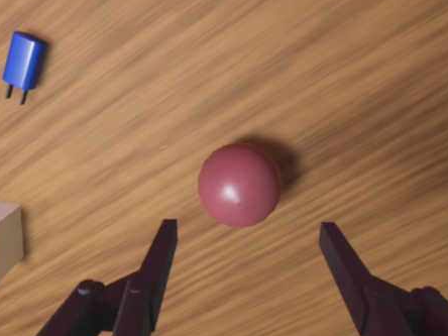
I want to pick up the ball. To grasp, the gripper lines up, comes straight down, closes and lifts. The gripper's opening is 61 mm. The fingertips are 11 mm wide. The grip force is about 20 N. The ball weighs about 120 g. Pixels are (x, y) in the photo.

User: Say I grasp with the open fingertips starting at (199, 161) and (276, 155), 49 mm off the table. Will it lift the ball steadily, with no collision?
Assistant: No
